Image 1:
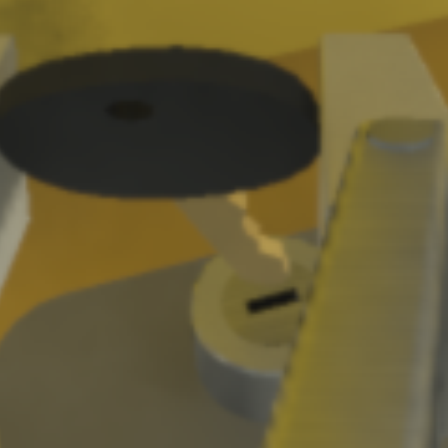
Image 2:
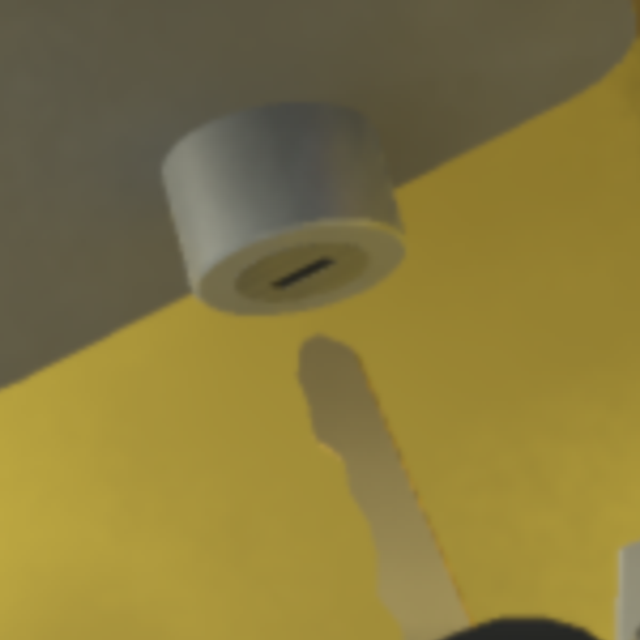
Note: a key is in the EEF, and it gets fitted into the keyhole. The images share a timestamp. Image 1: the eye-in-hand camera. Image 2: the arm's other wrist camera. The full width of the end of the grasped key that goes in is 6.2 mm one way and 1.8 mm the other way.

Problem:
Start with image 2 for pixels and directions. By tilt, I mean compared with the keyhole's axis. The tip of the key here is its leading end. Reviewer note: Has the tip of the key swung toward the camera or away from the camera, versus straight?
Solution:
The tip has swung 21° away from the camera.

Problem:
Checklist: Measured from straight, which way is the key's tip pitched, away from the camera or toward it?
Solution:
The tip is pitched 21° away from the camera.

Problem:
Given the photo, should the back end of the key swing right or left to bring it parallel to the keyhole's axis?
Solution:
left

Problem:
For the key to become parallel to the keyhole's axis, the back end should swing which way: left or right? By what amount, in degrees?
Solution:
left, 6 degrees

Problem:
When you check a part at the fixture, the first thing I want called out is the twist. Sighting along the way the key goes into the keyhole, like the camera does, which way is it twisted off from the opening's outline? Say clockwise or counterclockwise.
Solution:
clockwise

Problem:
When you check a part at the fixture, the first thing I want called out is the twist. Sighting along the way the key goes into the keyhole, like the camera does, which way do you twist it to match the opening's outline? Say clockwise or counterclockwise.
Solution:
counterclockwise

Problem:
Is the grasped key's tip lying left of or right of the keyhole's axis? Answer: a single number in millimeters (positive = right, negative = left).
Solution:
-0.6

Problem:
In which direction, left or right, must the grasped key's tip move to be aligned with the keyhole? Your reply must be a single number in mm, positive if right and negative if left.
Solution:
0.6
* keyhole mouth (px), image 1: (272, 301)
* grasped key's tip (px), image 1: (274, 276)
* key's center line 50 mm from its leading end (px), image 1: (145, 112)
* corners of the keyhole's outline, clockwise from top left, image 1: (244, 301), (295, 287), (300, 301), (248, 315)
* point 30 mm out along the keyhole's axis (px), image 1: (268, 138)
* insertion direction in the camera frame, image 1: [0.00, 0.69, 0.72]
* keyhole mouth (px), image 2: (302, 273)
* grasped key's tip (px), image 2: (314, 343)
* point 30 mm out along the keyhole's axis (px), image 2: (389, 593)
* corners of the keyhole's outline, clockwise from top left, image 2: (268, 284), (323, 256), (337, 261), (282, 288)
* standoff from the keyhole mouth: 7.0 mm
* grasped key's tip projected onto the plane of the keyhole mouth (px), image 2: (294, 269)
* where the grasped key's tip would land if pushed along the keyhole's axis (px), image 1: (275, 310)
